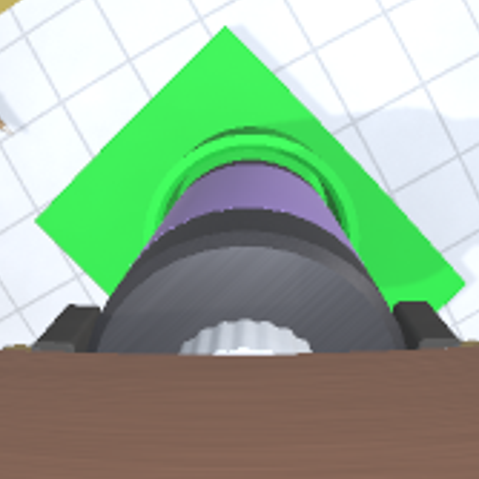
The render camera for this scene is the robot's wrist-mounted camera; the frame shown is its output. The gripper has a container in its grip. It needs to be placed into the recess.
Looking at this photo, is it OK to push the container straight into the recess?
Yes. It's lined up and straight, so guide it straight in.
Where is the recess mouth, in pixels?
[251, 243]
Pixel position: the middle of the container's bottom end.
[250, 241]
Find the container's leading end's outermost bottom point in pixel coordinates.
[250, 314]
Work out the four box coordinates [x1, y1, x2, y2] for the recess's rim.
[159, 150, 343, 329]
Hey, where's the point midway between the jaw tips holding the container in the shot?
[247, 361]
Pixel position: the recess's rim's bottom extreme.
[251, 330]
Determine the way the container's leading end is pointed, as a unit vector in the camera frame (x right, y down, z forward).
[0.03, -0.18, 0.98]
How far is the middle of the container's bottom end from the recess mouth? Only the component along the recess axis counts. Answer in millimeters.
Unclear when looking along the axis: roughly 0 to 20 mm. A side view would settle it.
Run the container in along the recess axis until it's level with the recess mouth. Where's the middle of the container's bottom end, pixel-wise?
[250, 235]
